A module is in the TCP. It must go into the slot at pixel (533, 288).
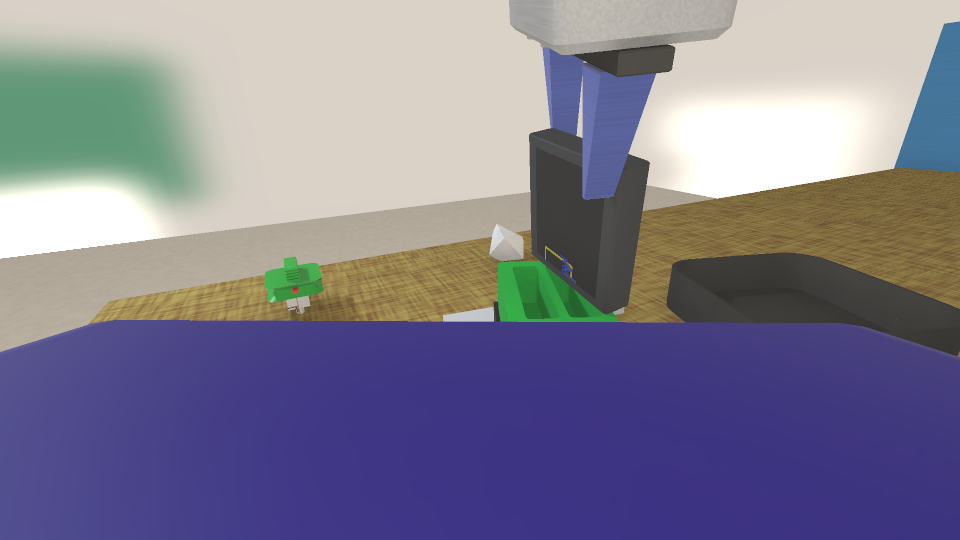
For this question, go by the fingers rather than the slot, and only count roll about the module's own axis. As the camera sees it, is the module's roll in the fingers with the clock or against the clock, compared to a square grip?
against the clock
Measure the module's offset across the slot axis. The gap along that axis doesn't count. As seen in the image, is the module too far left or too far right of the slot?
Too far right
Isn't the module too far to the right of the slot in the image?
Yes
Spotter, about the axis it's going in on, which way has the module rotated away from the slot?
Counterclockwise
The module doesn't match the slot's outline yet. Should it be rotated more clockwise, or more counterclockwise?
It should be rotated more clockwise.
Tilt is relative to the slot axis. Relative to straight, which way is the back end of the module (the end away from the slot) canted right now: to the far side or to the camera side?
Camera side
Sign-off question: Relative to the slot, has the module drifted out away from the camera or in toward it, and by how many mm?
Out away from the camera, 4 mm
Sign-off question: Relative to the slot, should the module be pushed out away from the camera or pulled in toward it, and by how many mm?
In toward the camera, 4 mm
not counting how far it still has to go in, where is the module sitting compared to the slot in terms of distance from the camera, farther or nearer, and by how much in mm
farther, 4 mm
